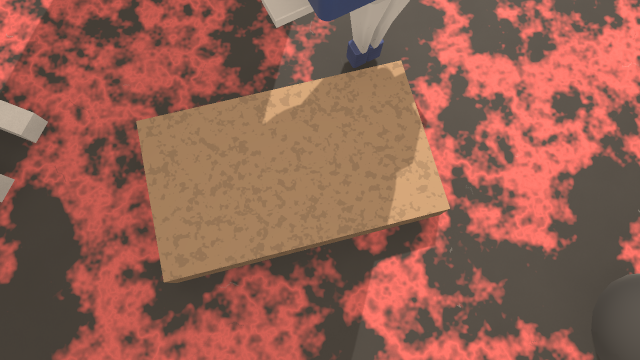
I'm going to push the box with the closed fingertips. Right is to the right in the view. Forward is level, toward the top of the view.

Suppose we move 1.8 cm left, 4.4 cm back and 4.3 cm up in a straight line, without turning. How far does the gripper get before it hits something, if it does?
About 1.8 cm
